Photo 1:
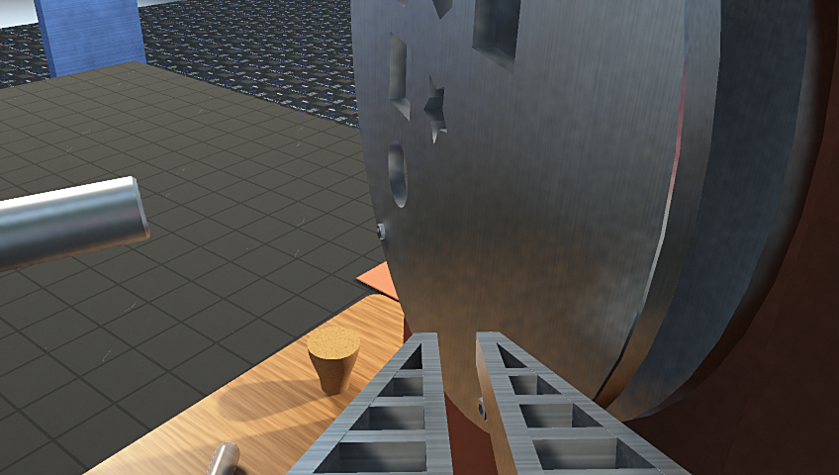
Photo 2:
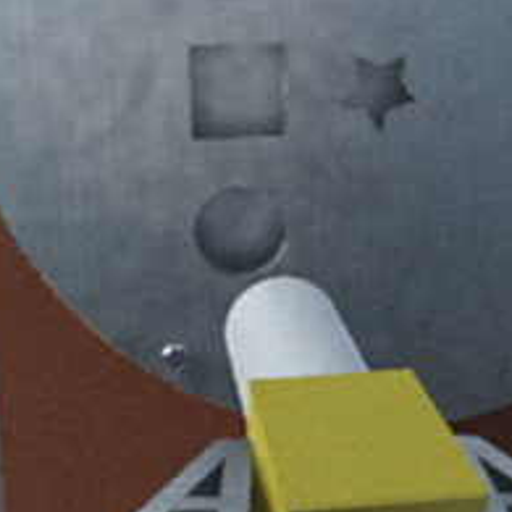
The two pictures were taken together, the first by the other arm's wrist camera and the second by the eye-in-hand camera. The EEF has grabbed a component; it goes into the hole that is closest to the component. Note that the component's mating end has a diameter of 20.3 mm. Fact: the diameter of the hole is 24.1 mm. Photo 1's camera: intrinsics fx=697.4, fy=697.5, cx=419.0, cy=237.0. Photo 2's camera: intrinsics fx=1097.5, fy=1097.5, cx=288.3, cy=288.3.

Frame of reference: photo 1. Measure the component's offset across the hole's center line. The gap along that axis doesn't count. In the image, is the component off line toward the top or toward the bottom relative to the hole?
Toward the bottom

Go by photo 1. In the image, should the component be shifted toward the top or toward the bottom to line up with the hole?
Toward the top

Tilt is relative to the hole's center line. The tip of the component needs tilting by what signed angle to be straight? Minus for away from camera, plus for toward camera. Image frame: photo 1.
+3°

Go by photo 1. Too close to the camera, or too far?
Too close.

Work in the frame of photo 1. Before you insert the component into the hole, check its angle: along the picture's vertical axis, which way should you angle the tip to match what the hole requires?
Down
